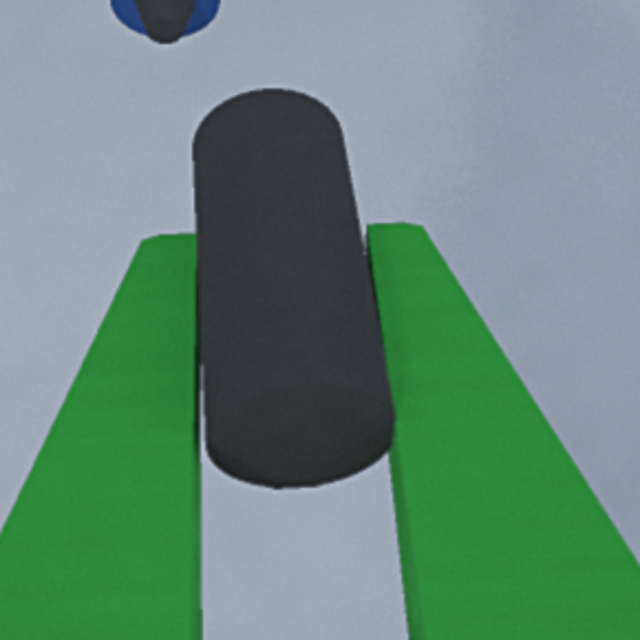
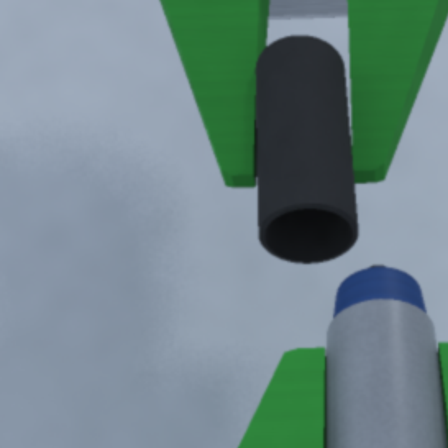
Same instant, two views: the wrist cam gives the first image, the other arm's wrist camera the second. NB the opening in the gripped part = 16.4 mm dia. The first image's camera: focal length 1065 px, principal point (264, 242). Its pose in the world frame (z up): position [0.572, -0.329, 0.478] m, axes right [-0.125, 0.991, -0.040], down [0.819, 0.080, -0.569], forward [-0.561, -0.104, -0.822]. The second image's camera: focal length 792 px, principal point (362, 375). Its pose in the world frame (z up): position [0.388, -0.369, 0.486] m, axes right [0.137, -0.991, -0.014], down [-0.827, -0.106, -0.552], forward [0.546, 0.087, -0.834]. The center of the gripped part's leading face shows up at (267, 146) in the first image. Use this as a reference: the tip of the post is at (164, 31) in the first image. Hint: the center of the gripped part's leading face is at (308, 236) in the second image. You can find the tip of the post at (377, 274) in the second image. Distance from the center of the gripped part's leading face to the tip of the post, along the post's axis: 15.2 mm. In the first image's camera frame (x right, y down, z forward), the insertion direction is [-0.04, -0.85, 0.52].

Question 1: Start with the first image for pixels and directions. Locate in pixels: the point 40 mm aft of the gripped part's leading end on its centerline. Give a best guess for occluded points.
(299, 422)
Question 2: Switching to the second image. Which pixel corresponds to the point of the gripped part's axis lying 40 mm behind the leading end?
(300, 78)
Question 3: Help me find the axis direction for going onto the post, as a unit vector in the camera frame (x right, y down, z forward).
[0.03, 0.80, -0.60]
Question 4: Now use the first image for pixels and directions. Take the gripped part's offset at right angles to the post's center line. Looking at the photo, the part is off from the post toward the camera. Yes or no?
No
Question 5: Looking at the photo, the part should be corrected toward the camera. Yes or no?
Yes
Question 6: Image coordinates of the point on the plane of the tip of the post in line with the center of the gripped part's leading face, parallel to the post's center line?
(263, 52)
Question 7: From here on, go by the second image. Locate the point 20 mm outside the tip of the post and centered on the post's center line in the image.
(373, 196)
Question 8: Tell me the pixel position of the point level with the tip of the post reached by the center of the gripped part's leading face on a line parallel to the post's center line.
(307, 296)
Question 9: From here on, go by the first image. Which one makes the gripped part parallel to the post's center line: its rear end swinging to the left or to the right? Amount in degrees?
Left, 2°
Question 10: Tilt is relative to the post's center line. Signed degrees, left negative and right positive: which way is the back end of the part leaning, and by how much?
+2°
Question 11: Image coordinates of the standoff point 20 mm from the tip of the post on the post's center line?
(163, 160)
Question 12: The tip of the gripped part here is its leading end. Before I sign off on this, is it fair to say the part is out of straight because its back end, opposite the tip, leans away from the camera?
No
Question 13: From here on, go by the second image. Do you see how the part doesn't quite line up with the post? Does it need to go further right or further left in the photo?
It needs to go further right.
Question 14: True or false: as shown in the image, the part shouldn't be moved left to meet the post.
True
